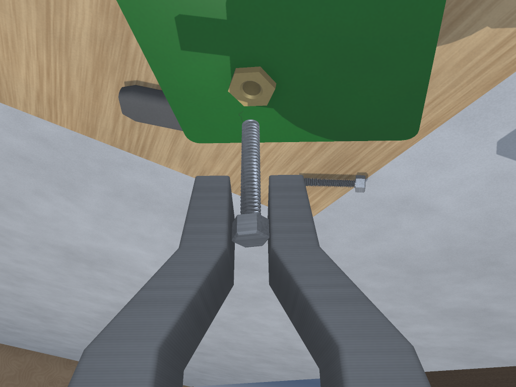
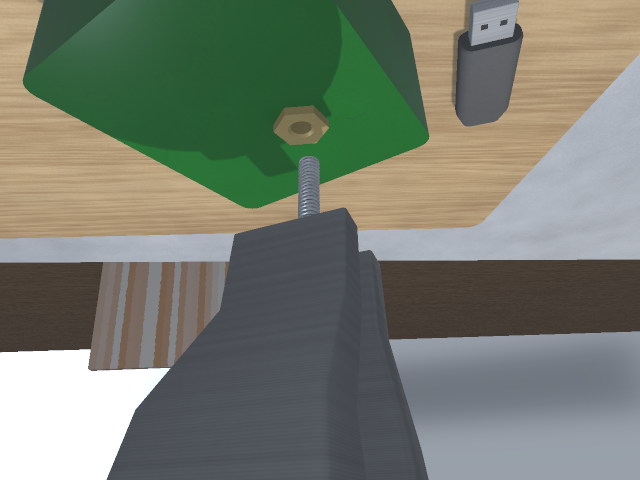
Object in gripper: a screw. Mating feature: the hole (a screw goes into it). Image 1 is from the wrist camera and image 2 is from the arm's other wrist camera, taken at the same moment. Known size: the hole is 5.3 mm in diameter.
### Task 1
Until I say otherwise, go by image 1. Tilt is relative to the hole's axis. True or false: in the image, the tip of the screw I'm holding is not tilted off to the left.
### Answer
False
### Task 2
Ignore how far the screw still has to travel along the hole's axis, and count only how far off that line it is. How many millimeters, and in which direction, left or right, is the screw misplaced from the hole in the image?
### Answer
2 mm, right
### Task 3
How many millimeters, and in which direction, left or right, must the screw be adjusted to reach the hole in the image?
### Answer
2 mm, left
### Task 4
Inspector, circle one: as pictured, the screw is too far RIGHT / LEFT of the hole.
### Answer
Right
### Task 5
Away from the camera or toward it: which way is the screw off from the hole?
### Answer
away
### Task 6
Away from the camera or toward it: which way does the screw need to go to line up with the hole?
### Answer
toward
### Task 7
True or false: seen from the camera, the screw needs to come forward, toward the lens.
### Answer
True
